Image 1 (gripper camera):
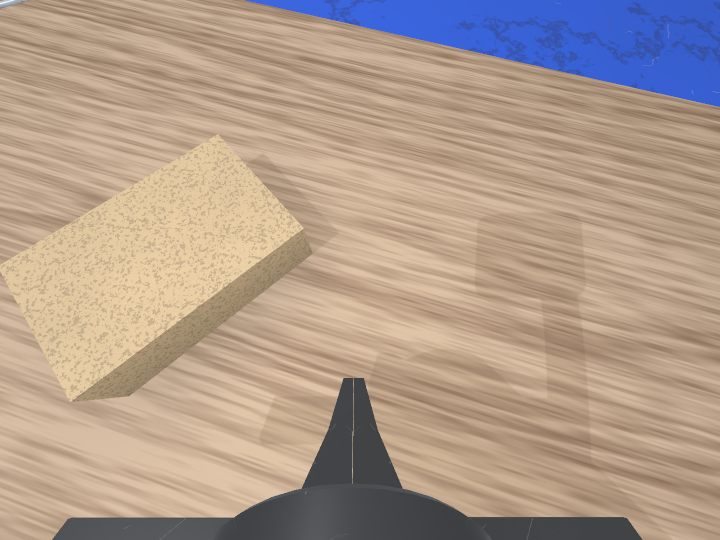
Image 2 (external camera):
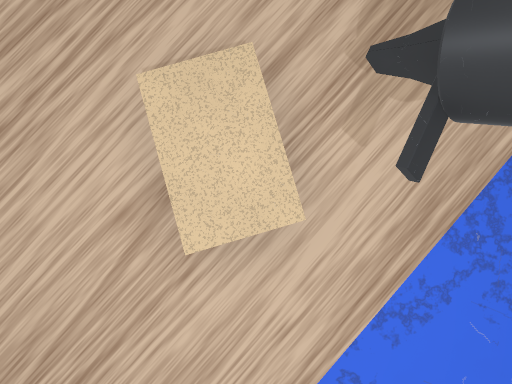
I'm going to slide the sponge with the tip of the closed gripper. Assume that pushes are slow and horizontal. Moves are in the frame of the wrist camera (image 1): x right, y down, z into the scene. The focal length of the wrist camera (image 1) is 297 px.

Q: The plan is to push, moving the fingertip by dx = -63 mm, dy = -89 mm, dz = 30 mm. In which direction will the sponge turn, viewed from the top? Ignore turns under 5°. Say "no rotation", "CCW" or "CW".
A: CCW

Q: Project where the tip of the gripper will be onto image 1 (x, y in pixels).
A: [224, 181]

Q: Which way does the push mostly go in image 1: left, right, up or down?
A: up

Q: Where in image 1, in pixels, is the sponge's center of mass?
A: [175, 259]

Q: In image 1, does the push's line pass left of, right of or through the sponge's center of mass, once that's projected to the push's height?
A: Right of it

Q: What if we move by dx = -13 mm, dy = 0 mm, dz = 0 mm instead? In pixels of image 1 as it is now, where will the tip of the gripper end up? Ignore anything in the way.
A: [318, 391]

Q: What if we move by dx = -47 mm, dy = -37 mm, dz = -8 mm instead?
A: [221, 297]
